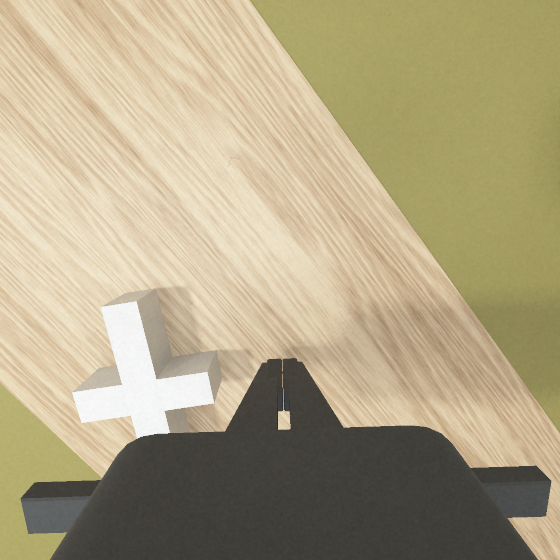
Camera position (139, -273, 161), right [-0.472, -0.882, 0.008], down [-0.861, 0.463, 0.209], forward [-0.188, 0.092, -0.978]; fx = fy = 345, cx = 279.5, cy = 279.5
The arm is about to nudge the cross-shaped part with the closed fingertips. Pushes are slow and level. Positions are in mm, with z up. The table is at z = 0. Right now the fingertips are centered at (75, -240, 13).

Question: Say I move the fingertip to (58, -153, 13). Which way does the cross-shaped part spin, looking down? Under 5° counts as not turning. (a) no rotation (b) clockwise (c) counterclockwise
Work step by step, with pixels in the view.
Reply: The push goes from (282, 366) to (143, 470).
In the view, it goes mostly left.
The center of mass is at (152, 384).
The push's line passes below the center of mass.
Pushing left, below the center of mass, turns it clockwise.
Answer: b

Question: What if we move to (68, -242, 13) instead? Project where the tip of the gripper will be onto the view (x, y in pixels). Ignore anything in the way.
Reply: (291, 376)

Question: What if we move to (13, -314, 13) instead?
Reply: (478, 403)

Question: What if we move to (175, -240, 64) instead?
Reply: (106, 144)

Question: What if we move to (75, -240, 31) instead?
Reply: (282, 386)

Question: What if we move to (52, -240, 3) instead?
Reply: (302, 393)
